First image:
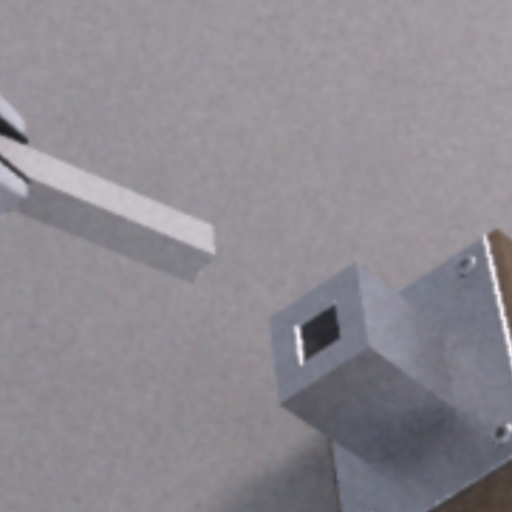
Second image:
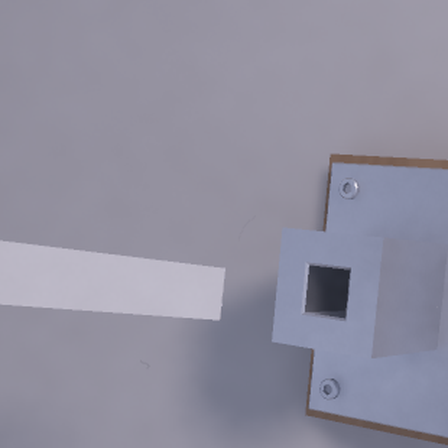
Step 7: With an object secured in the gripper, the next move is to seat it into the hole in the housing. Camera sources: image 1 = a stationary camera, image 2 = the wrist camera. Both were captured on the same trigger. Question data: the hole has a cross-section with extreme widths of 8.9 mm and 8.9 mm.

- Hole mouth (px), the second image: (325, 291)
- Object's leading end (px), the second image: (208, 292)
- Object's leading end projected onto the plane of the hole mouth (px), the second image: (322, 292)

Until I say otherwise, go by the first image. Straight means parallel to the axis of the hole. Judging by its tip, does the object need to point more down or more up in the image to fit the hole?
down

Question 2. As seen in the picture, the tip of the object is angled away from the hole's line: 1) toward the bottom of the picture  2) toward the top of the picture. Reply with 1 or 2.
2
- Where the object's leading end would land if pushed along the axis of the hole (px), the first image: (314, 334)
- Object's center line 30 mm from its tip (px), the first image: (58, 194)
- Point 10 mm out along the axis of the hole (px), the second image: (295, 291)
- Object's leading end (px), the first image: (202, 254)

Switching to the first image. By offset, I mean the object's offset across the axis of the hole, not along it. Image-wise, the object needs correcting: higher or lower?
Higher

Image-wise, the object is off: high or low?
Low
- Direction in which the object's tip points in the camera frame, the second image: [0.68, 0.07, 0.73]
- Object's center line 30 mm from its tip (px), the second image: (16, 273)
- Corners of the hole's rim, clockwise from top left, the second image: (307, 264), (348, 269), (344, 318), (303, 312)

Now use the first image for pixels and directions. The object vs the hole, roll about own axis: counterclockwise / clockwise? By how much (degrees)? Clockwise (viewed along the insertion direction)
Counterclockwise, 2°
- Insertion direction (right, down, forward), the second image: [0.47, -0.01, 0.88]
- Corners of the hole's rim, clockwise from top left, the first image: (297, 326), (333, 302), (338, 337), (301, 361)
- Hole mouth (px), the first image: (317, 331)

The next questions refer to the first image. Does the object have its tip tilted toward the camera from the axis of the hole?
Yes

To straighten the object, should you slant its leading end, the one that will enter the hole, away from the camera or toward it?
away

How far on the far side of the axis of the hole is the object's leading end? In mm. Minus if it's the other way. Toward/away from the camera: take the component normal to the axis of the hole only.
0.2

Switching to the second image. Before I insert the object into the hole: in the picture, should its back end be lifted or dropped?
Dropped

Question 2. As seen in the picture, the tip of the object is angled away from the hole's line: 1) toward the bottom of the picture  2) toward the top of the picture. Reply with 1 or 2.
1
